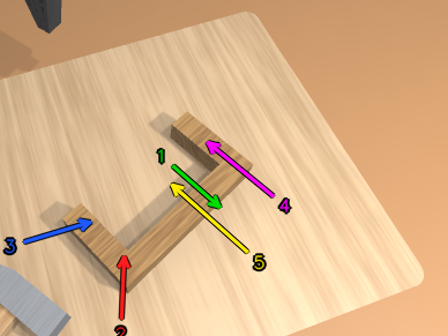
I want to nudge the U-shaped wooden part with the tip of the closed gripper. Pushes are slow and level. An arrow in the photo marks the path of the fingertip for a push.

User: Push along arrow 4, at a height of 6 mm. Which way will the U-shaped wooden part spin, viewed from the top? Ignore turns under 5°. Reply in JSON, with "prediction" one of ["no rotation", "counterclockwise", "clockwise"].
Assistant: {"prediction": "counterclockwise"}
